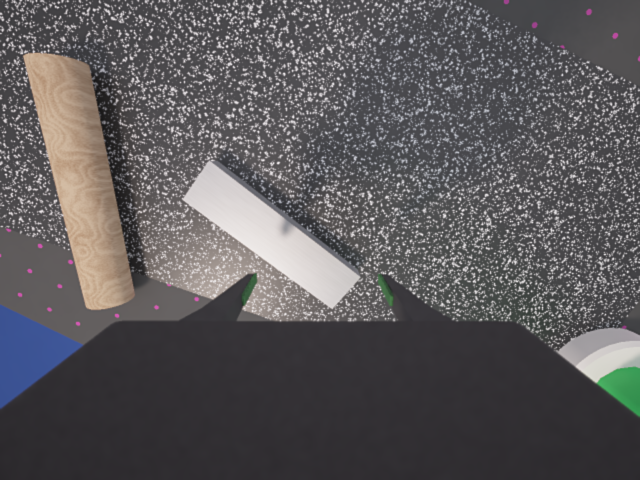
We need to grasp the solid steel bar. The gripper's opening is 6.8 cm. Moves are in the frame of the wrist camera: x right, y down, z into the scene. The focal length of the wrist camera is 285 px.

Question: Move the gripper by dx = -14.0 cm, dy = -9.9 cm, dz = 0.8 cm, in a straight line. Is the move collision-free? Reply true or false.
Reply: false

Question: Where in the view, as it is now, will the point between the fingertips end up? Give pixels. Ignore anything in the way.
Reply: (80, 108)

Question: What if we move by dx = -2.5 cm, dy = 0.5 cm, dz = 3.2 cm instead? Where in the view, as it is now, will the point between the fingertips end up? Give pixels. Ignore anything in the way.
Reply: (281, 278)

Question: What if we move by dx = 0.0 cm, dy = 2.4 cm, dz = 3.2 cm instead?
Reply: (318, 306)
